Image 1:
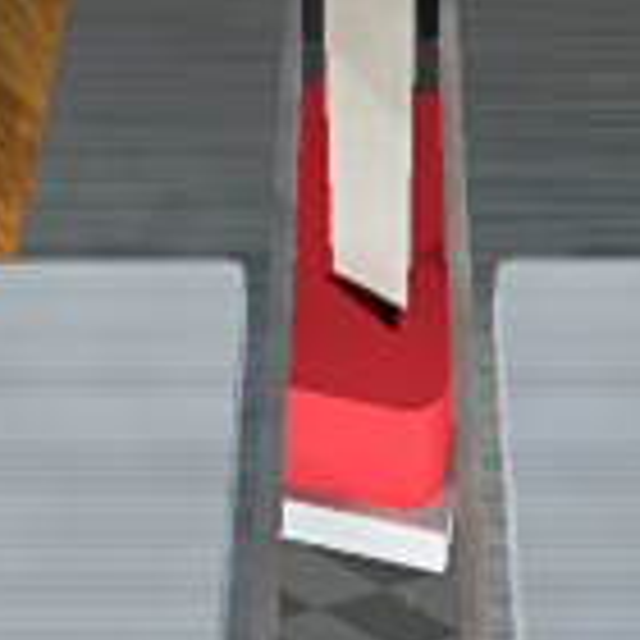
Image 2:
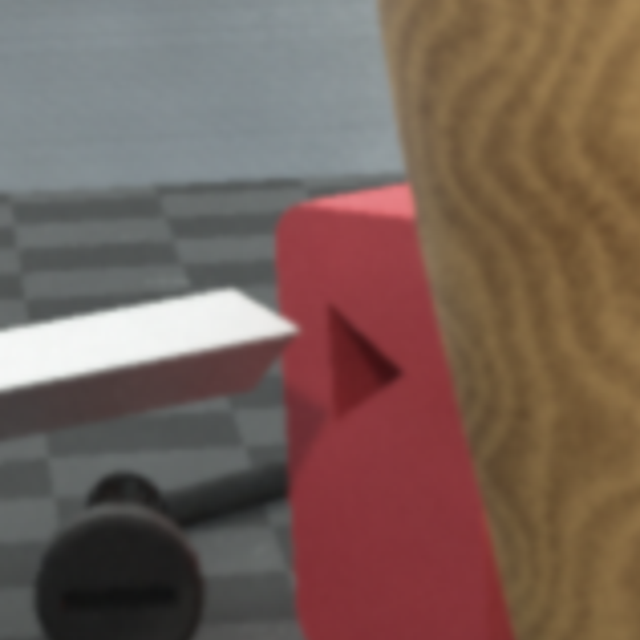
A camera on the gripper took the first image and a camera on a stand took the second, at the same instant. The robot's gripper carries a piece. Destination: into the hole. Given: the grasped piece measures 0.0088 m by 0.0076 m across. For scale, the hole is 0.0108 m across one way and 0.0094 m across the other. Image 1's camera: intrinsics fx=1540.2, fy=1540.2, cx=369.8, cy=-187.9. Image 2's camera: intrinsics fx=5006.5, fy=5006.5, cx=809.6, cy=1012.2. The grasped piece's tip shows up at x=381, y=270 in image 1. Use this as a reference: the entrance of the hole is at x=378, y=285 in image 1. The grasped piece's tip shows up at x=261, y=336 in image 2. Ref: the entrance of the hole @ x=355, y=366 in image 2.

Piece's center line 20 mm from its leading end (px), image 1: x=382, y=156
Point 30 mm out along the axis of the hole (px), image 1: x=378, y=118
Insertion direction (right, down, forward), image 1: [0.00, 0.75, 0.66]
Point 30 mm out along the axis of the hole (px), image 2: x=92, y=421
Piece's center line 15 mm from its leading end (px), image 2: x=128, y=362
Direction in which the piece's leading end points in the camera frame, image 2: [0.66, -0.24, 0.71]
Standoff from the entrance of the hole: 9.6 mm
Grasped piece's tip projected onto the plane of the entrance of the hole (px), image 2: x=343, y=320
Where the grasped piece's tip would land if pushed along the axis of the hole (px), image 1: x=381, y=319

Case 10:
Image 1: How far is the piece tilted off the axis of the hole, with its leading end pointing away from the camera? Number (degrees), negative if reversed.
0

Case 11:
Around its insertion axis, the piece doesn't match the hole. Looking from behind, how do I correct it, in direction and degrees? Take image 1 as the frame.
Clockwise by 12°

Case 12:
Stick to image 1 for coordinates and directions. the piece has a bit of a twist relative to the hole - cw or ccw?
ccw

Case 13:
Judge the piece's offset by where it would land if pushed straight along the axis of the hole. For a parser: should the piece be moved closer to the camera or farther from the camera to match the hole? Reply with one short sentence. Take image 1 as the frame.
It should be moved farther from the camera.

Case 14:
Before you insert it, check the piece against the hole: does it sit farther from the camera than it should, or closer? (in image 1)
Closer

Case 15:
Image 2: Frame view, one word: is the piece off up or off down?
up

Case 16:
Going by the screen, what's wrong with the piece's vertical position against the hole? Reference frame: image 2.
It's high
